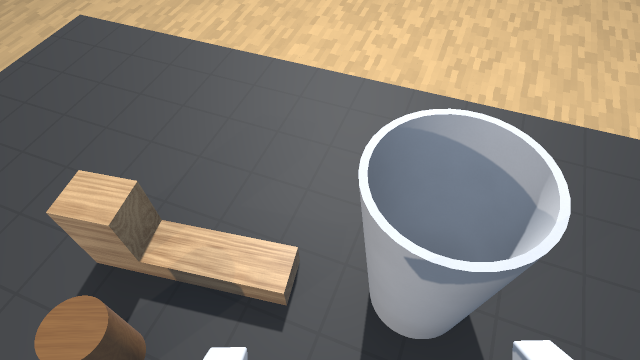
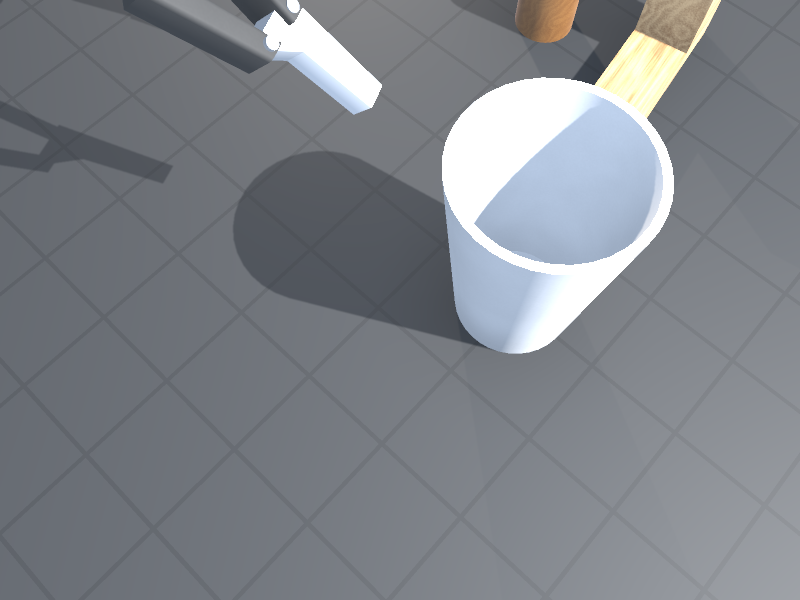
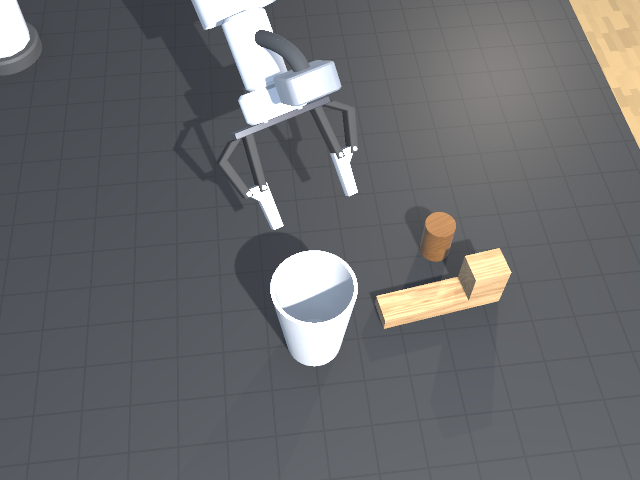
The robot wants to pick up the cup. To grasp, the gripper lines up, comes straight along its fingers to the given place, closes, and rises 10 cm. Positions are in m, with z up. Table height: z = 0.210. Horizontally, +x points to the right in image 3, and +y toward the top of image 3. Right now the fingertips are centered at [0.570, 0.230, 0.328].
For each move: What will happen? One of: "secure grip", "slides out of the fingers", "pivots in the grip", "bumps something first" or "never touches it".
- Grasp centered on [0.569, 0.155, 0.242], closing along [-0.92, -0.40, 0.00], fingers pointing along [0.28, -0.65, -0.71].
secure grip
